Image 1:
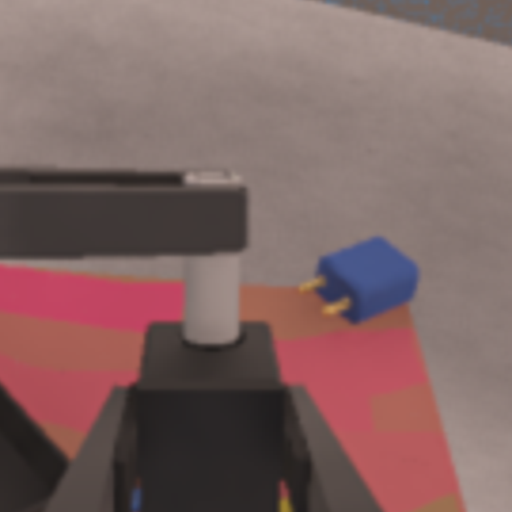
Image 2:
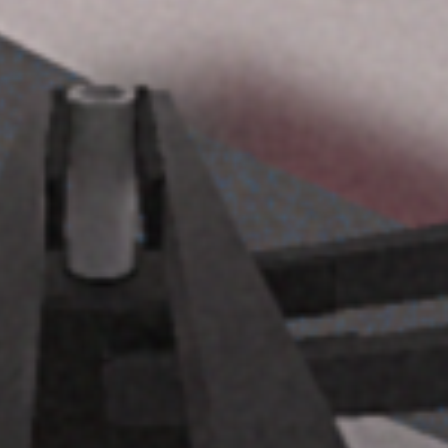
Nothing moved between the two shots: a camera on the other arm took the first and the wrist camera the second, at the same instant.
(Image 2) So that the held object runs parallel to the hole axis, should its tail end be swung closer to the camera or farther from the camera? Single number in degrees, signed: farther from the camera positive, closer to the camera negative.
0
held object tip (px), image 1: [210, 335]
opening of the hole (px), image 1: [211, 336]
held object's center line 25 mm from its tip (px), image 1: [212, 190]
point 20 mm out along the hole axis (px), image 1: [211, 221]
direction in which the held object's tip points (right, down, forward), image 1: [-0.01, 1.00, 0.08]
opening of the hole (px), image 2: [101, 265]
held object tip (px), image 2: [101, 264]
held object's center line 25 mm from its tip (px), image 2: [101, 107]
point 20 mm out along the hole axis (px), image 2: [103, 141]
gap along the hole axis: 0.2 mm
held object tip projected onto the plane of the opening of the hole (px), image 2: [101, 265]
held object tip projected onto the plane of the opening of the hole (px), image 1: [210, 336]
